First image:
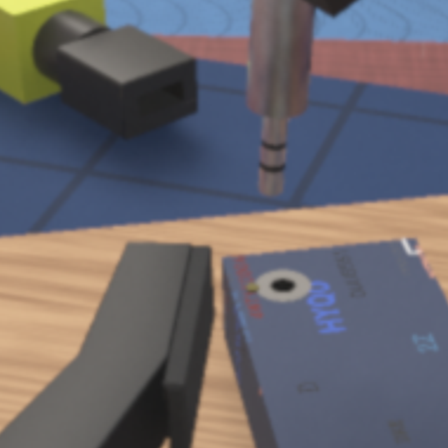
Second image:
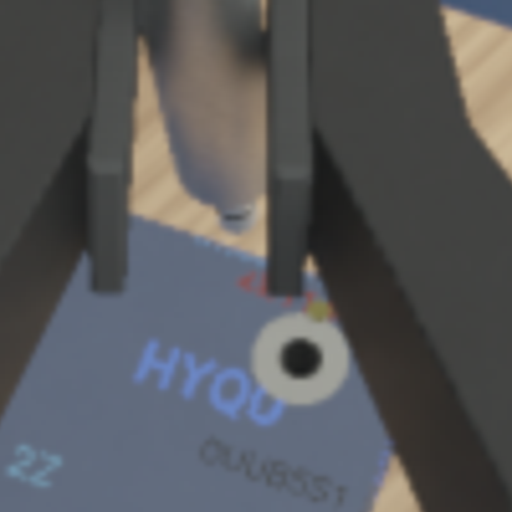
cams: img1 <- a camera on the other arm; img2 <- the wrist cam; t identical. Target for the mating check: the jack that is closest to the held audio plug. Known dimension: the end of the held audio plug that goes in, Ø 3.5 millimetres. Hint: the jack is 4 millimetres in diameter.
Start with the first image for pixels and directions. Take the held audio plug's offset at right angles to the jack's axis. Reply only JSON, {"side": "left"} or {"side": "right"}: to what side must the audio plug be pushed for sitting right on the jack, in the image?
{"side": "right"}

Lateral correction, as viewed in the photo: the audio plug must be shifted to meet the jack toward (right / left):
Right

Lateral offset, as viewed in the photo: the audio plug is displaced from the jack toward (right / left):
Left

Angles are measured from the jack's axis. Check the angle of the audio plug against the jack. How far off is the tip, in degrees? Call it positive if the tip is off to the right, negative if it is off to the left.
-4°

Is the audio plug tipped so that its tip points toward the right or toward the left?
Its tip points toward the left.

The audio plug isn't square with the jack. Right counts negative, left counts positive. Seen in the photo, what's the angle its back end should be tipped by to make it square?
4°

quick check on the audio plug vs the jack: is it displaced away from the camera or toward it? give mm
toward the camera, 7.4 mm
